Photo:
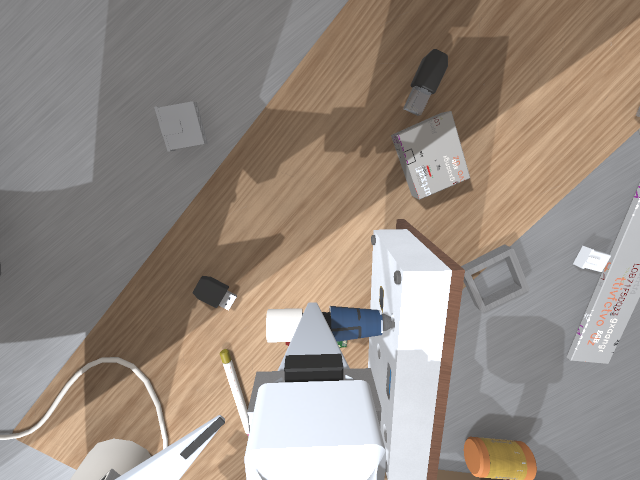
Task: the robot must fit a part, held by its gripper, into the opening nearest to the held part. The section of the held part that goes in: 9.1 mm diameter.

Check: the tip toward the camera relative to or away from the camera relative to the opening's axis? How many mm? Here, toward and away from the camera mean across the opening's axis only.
Hard to tell from this view: somewhere between 3 mm toward and 7 mm away. A closer look or another angle would help.
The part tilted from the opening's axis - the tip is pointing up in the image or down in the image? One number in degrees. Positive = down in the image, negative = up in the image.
0.0
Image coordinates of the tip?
(390, 322)
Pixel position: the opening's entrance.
(392, 322)
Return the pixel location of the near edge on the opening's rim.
(394, 322)
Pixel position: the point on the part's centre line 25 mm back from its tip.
(344, 323)
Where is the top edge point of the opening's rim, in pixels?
(391, 313)
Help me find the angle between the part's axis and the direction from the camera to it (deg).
76.7 degrees
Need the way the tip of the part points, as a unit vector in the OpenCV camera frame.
[1.00, -0.02, 0.03]
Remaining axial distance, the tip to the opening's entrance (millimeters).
1 mm
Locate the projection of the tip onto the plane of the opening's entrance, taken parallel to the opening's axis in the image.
(392, 322)
